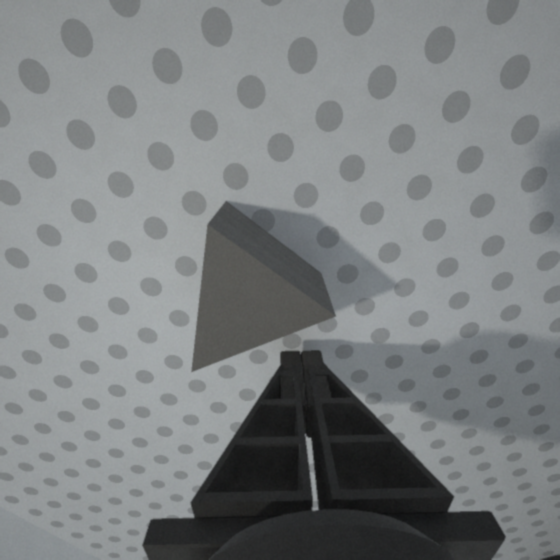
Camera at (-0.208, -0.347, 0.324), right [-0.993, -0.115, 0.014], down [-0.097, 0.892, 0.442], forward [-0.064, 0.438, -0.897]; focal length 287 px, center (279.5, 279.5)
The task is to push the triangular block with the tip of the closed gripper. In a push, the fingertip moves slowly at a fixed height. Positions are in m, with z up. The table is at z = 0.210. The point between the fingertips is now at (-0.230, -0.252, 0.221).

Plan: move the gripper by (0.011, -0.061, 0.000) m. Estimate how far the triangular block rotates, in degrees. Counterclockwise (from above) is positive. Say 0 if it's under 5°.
43

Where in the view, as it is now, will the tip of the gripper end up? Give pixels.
(294, 241)

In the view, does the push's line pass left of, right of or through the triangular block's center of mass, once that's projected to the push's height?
Right of it
